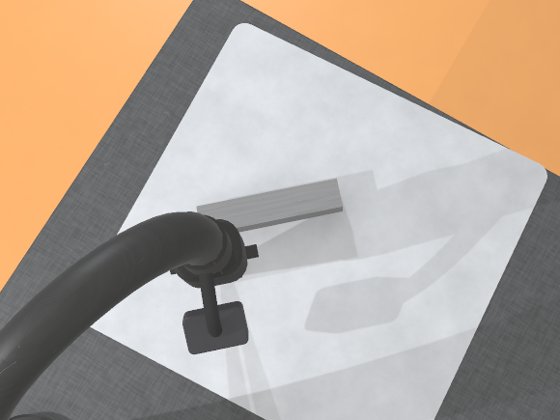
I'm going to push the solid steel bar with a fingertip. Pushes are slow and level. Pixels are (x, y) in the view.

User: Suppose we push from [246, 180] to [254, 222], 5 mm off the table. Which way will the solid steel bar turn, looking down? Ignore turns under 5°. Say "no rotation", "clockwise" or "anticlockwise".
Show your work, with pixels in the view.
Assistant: In the view, it goes mostly down.
The center of mass is at [270, 208].
The push's line passes left of the center of mass.
Pushing down, left of the center of mass, turns it counterclockwise.
Answer: anticlockwise
